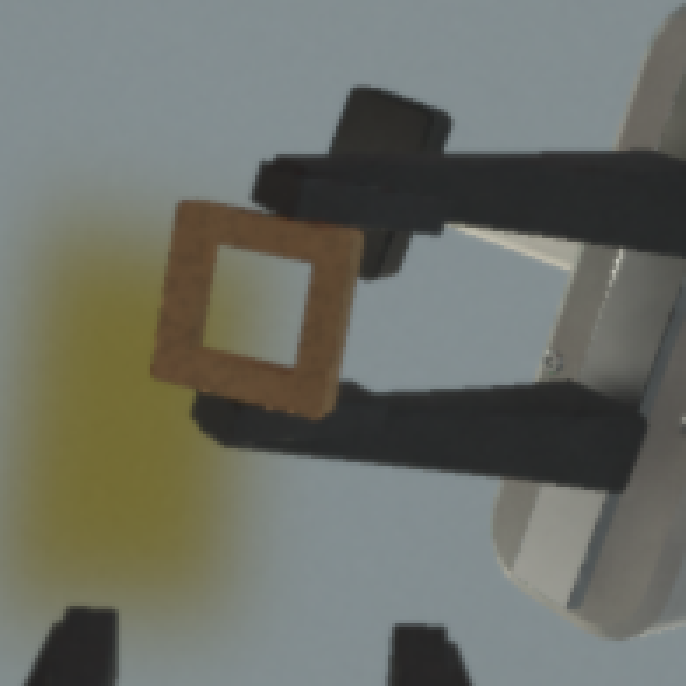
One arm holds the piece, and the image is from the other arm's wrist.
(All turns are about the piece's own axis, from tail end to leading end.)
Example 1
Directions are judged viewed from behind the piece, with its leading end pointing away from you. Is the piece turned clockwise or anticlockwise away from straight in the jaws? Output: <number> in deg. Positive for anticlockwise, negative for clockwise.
-7
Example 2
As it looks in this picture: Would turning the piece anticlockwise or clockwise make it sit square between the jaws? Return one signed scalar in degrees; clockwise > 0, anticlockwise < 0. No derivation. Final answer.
7
